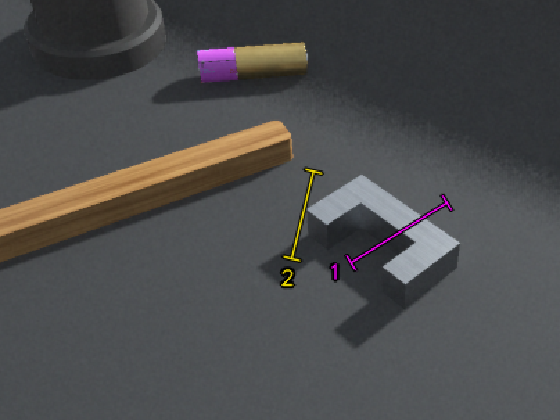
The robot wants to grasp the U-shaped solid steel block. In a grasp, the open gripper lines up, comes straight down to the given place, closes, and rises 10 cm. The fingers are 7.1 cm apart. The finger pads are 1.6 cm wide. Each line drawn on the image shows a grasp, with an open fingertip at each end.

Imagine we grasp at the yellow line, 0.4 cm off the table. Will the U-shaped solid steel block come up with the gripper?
No.
